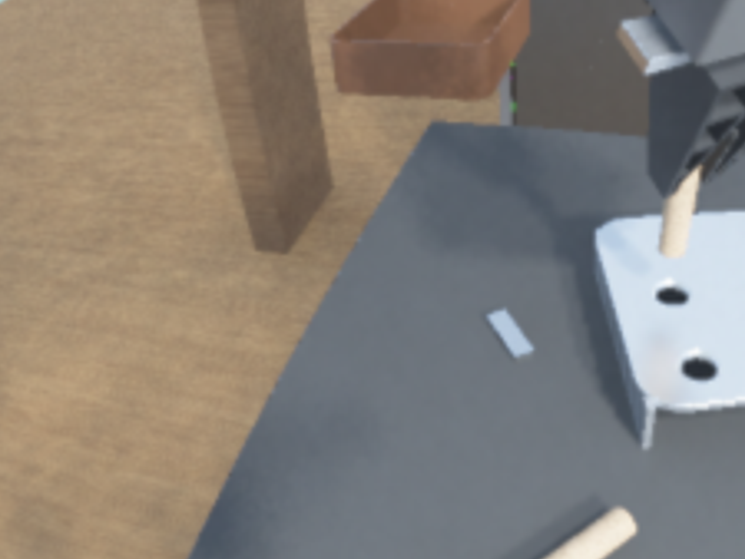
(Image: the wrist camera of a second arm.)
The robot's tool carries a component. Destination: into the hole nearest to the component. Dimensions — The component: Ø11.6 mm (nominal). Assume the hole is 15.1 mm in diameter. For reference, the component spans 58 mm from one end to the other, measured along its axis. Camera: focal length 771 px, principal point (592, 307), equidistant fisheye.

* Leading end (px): (671, 249)
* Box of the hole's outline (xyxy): [655, 282, 689, 304]
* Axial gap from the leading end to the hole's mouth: 25.1 mm

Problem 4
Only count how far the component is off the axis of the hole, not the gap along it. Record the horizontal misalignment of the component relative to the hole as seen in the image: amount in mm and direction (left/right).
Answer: 2.6 mm left
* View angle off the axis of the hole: 50°
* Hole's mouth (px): (672, 293)
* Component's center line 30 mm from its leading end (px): (681, 189)
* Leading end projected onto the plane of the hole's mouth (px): (665, 296)
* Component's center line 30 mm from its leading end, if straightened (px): (678, 188)
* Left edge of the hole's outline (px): (655, 290)

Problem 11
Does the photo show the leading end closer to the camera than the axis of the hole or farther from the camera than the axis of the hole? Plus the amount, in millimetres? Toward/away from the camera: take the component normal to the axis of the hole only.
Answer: Unclear from this view: somewhere between 10.0 mm closer and 0.0 mm. A closer look or another angle would help.
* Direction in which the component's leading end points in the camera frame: [-0.06, 0.73, 0.68]
